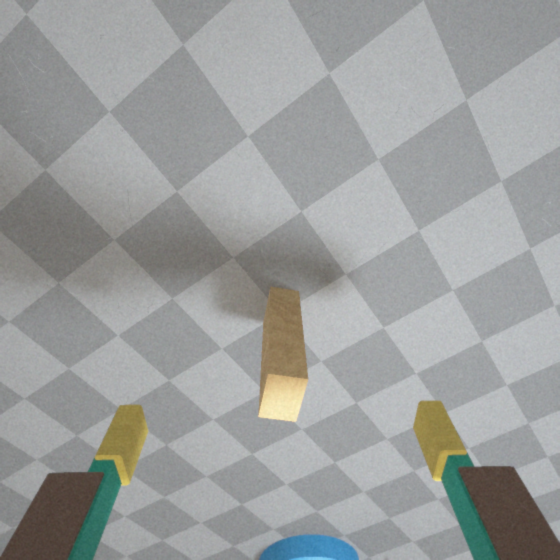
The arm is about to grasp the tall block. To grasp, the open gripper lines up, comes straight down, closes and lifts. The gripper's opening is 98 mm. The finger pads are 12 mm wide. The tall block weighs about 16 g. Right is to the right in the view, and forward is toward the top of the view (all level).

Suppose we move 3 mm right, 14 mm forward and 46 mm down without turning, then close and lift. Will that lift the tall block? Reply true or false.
false

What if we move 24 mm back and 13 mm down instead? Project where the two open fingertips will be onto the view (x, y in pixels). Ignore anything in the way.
(164, 435) and (396, 432)

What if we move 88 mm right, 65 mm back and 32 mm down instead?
(355, 456) and (543, 454)

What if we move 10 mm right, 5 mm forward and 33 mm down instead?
(190, 350) and (416, 347)

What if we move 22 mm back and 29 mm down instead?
(172, 401) and (385, 398)

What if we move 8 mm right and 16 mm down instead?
(179, 386) and (423, 383)

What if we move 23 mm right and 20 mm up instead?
(200, 469) and (509, 464)

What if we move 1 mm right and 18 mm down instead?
(162, 383) and (404, 379)

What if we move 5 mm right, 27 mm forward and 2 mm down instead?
(148, 356) and (441, 352)
